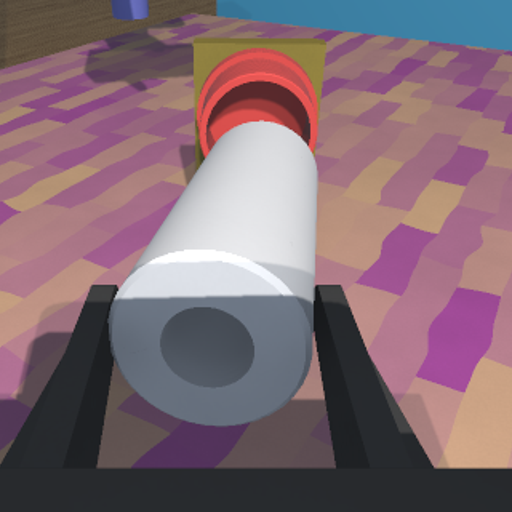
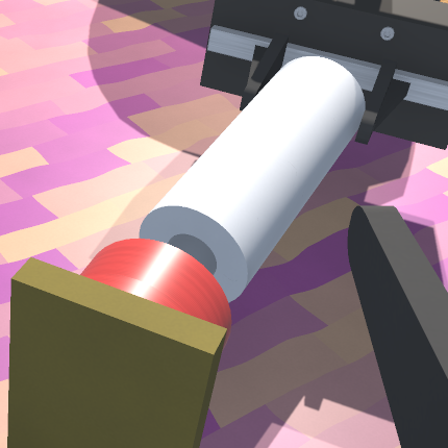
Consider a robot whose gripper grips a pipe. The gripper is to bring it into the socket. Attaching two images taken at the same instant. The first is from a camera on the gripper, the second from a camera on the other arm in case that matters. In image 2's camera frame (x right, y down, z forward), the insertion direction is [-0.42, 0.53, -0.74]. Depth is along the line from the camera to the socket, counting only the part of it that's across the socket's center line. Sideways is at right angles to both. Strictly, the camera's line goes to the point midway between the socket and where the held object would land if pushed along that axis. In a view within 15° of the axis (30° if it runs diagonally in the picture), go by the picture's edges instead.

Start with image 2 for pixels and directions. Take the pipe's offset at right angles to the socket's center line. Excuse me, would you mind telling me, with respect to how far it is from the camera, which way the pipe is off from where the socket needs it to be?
Too far from the camera

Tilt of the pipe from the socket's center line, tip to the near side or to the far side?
Far side

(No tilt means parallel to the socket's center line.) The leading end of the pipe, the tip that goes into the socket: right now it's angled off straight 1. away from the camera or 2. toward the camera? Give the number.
1
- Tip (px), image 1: [260, 179]
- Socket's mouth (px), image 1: [258, 135]
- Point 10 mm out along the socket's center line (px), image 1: [258, 145]
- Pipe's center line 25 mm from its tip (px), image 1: [251, 206]
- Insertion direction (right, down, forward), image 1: [0.04, -0.60, 0.80]
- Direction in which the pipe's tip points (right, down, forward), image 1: [0.16, -0.49, 0.86]
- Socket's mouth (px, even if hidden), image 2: [156, 304]
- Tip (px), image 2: [191, 257]
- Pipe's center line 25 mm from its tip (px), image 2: [229, 209]
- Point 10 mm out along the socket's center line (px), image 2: [170, 283]
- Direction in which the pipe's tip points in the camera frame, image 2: [-0.53, 0.57, -0.62]
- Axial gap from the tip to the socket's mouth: 2.9 cm
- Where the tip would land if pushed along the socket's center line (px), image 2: [153, 315]
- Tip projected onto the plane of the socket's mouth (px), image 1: [258, 145]

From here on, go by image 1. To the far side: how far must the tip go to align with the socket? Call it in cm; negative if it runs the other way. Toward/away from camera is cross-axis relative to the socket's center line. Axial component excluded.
-0.4

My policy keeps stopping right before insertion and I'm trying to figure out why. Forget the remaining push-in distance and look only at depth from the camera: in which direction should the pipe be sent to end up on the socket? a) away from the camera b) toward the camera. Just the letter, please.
b
